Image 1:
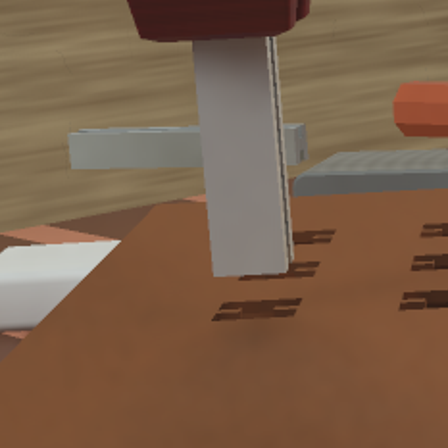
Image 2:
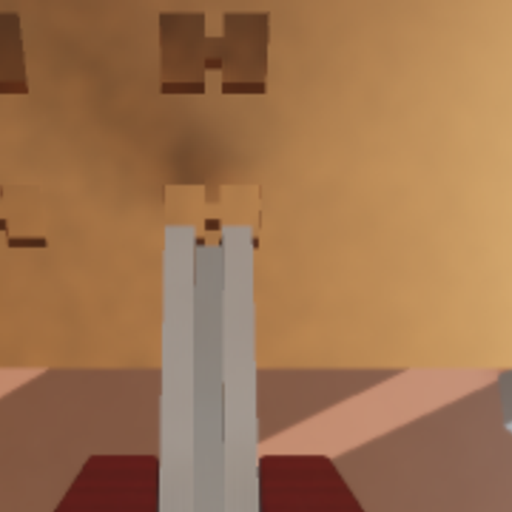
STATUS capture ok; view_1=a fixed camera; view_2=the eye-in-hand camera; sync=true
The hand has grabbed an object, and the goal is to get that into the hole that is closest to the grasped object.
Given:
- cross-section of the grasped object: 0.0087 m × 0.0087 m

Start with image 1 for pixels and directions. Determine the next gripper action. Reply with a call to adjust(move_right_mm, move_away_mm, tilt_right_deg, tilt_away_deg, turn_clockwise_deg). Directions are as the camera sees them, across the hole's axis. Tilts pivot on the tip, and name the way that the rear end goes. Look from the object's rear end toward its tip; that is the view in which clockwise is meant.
adjust(-0.1, -0.4, 0, 0, 0)
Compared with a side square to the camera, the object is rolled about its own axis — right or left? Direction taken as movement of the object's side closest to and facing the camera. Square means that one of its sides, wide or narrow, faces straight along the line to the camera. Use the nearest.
left
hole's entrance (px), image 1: [257, 309]
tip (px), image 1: [254, 267]
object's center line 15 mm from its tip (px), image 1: [243, 145]
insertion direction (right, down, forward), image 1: [0.05, 0.98, 0.22]
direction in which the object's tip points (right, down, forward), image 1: [0.05, 0.98, 0.22]
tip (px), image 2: [208, 254]
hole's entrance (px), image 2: [212, 217]
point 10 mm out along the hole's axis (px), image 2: [212, 292]
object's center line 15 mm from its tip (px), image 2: [208, 374]
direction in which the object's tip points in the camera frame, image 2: [0.00, -0.80, 0.60]
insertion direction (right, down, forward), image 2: [0.00, -0.80, 0.59]
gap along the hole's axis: 0.51 cm
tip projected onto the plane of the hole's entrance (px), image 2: [208, 217]
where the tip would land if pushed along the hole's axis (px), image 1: [258, 308]
